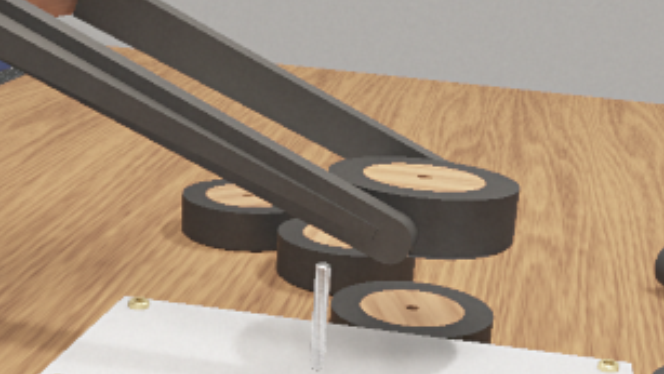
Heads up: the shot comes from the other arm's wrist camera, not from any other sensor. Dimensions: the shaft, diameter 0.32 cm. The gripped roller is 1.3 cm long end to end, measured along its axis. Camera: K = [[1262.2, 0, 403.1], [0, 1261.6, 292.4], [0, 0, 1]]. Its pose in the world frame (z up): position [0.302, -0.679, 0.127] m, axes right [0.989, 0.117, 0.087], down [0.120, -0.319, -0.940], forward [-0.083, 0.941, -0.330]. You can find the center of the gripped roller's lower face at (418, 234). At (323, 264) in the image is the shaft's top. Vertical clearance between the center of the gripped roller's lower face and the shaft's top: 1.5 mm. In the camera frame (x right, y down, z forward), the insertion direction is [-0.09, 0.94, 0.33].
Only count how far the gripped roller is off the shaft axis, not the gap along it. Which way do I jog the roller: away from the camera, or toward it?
toward
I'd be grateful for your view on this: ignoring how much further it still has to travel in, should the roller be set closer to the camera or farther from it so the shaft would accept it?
closer
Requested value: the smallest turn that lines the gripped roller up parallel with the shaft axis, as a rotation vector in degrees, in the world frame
[2, 0, 0]
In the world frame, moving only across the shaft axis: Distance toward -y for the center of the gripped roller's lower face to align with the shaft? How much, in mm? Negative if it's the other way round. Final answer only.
25.4
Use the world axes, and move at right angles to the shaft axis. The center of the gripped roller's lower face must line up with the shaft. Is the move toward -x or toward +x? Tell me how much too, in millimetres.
-x, 17.3 mm
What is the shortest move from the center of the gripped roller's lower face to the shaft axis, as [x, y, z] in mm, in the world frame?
[-17.3, -25.4, 0.0]
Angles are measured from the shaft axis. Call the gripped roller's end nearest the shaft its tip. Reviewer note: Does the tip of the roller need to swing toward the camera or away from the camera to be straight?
The tip needs to swing 2.2° away from the camera.
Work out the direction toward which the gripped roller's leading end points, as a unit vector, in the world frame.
[-0.01, -0.04, -1.00]
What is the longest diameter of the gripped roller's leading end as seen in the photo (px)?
189 px
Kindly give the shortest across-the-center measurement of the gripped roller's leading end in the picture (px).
47 px
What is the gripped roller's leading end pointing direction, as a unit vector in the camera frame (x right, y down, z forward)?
[-0.10, 0.95, 0.29]
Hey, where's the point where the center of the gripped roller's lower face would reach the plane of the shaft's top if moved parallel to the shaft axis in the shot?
(418, 240)
